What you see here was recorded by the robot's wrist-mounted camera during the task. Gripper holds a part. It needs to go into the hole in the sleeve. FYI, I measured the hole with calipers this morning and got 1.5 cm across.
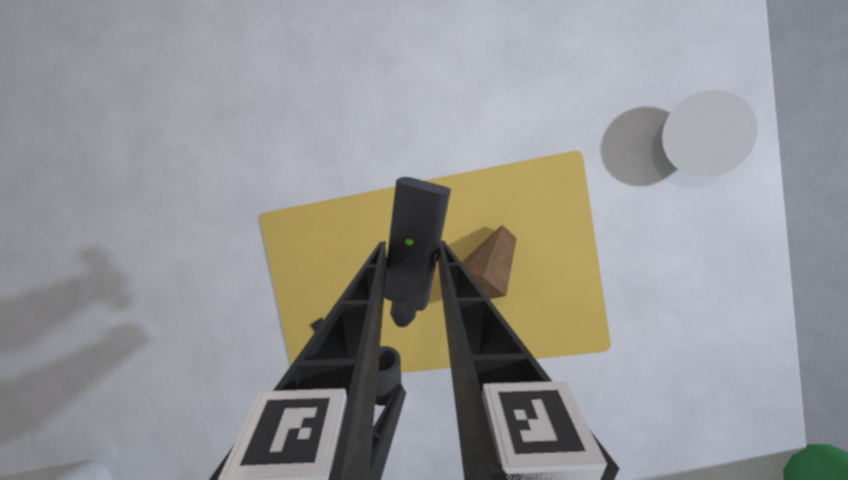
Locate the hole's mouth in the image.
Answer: (381, 359)
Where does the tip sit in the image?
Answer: (401, 322)
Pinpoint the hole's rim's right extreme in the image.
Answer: (396, 358)
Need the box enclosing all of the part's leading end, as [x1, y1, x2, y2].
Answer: [394, 317, 409, 327]
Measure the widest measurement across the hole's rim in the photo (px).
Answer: 29
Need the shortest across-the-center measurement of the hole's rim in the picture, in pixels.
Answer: 22
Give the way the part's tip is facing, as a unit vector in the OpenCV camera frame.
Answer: [-0.15, 0.88, 0.44]
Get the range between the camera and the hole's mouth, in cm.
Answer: 18.7 cm
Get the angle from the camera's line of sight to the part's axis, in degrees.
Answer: 49.6
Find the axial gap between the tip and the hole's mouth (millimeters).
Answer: 21.6
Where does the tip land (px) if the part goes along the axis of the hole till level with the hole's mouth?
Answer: (402, 353)
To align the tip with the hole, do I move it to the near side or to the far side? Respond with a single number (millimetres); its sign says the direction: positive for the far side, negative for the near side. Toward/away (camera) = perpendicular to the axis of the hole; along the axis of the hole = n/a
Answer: -2.8
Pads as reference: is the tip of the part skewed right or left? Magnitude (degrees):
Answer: 8.8 degrees left
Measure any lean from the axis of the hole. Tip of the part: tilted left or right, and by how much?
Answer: Left by 8.8°
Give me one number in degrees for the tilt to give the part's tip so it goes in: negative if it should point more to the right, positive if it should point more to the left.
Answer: -8.8°
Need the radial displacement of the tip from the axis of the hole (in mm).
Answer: 11.6
